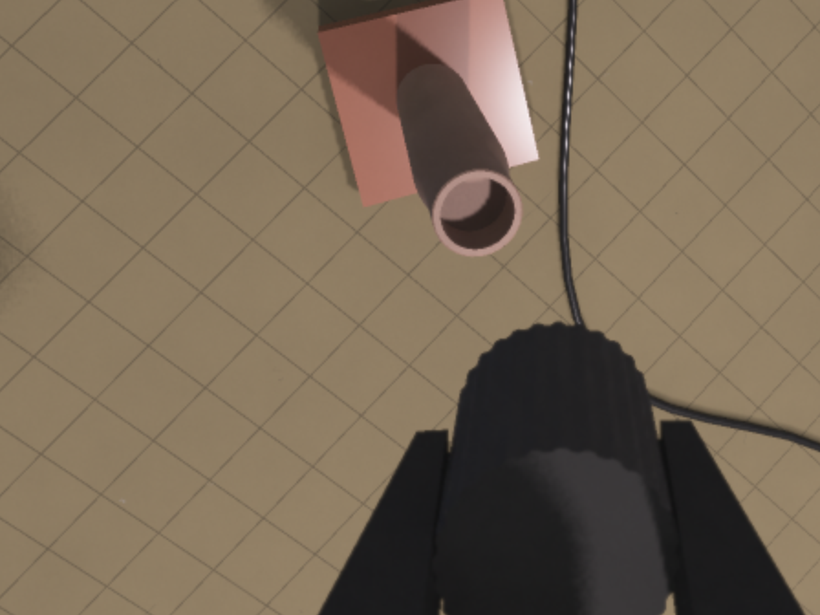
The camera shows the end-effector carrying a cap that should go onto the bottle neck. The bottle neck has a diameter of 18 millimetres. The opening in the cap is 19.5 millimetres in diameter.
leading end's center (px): (554, 412)
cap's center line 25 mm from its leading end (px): (556, 544)
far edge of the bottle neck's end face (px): (493, 253)
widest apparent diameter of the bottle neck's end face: 93 px
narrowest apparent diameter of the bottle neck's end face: 85 px
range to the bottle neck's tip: 19.9 cm
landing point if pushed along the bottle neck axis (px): (479, 220)
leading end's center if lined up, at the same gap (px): (552, 402)
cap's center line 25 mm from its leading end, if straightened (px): (604, 540)
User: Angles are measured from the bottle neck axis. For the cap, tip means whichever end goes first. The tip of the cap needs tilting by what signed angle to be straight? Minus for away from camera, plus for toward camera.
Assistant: +3.8°
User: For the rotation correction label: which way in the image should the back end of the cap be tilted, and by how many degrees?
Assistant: Right, 10.5°
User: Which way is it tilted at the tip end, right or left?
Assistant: right
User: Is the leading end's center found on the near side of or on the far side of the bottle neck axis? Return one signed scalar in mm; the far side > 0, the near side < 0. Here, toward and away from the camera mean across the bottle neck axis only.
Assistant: 1.5
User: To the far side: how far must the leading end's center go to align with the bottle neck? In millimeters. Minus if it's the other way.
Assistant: -1.5
